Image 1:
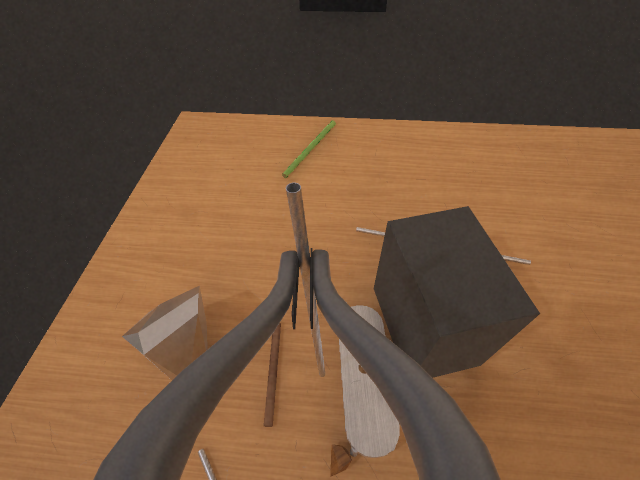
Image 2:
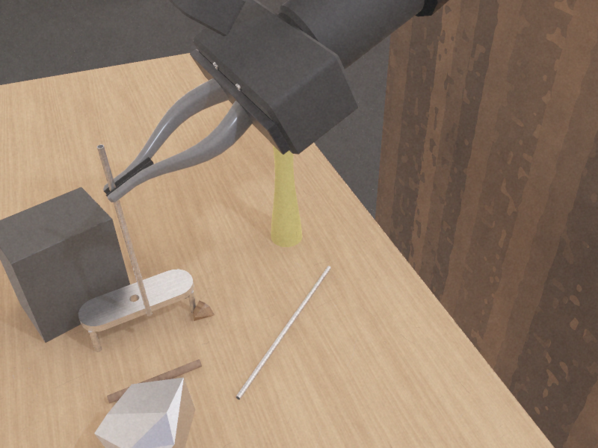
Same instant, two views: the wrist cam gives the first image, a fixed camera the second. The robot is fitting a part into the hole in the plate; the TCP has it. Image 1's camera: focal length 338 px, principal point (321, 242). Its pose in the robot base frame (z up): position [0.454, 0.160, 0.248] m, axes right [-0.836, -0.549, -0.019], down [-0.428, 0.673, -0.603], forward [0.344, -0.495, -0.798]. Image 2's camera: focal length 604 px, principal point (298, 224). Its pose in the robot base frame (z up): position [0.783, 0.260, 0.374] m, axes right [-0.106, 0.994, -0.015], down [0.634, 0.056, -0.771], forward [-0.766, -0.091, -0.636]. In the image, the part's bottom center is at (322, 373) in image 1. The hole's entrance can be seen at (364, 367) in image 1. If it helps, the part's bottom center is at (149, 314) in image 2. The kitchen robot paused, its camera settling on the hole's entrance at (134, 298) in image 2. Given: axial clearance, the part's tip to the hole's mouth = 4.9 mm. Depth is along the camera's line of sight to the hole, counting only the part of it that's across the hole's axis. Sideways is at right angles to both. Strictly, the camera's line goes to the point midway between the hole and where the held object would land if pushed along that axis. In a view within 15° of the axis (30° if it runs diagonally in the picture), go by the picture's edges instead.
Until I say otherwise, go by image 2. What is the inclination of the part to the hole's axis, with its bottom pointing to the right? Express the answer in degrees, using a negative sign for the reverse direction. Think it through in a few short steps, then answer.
Bottom at (149, 314)
50 mm back along its center line: (135, 267)
If it were straight, that would be at (137, 265)
The difference has a component of 1.7 px to the left
At about 1.49 px/mm, that's 1.7 / 1.49 = 1.1 mm
Its top leans asin(1.1 / 50) = 1° that way, so its bottom points to the right
=> 1

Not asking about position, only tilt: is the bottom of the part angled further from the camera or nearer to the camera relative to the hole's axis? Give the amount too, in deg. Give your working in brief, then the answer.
If it were straight, the part would be seen about 44° from end-on
It's seen about 42° from end-on
Its top leans 44 - 42 = 2° nearer to the camera, so its bottom points further from the camera
=> further, 2°

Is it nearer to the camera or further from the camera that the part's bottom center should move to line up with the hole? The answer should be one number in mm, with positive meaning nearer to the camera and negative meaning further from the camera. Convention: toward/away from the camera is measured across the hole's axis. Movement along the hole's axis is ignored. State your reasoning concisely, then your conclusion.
Image 2: bottom at (149, 314), hole at (134, 298)
Image 1: bottom at (322, 373), hole at (364, 367)
Let g be the gap along the axis, d the offset away from image 2's camera, and s the offset to the right in image 2
s ≈ 7.7 mm
In image 2 it looks -14.6 mm out along the axis: 0.72 g + 0.7 d - 0.01 s = -14.6
In image 1 it looks -23.4 mm across the axis (right is positive): 0.97 d + 0.23 s = -23.4
Solving: g = 5.1 mm, d = -25.9 mm
=> -25.9
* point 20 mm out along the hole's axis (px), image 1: (367, 356)
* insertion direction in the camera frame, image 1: [0.02, 0.60, 0.80]
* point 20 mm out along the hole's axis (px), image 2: (129, 280)
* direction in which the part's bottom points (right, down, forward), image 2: [0.02, 0.74, 0.67]
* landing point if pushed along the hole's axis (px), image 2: (150, 318)
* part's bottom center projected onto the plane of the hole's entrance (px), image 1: (322, 376)
